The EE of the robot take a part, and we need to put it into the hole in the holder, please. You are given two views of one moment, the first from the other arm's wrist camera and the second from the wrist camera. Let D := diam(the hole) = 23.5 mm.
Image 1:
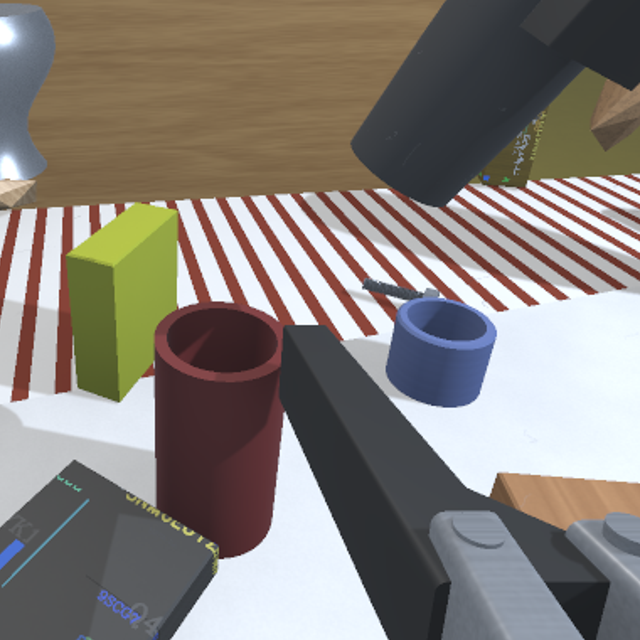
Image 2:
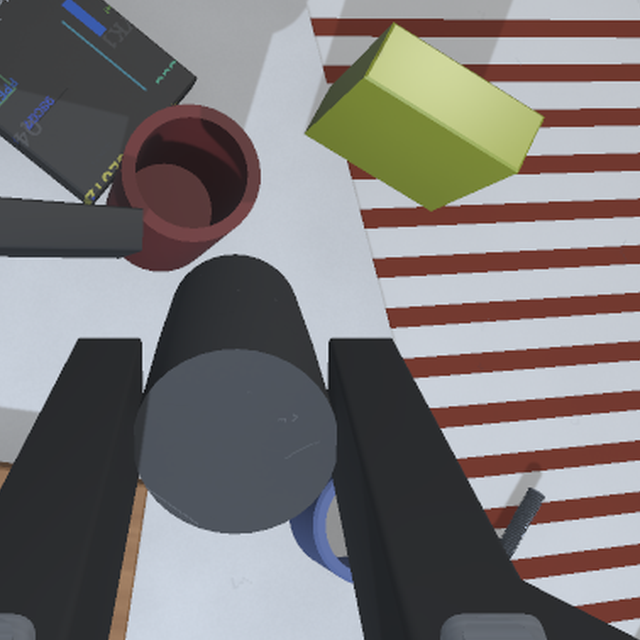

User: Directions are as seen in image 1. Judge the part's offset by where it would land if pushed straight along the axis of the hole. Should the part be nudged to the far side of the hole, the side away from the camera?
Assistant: No

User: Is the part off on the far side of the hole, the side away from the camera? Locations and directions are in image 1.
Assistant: Yes

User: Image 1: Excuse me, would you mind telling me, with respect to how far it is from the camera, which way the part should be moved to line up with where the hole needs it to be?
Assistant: Nearer the camera

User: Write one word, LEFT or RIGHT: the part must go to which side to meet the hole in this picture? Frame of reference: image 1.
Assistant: LEFT

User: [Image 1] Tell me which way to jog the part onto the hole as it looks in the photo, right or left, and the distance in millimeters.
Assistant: Left, 30.2 millimeters

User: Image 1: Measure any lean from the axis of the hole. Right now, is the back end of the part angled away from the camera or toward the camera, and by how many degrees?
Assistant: Toward the camera, 3 degrees

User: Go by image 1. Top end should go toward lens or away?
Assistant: away

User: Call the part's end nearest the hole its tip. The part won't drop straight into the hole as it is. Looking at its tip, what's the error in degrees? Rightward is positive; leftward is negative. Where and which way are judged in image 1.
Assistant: -28°

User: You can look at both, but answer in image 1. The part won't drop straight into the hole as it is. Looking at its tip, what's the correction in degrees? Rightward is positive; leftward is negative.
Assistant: +28°
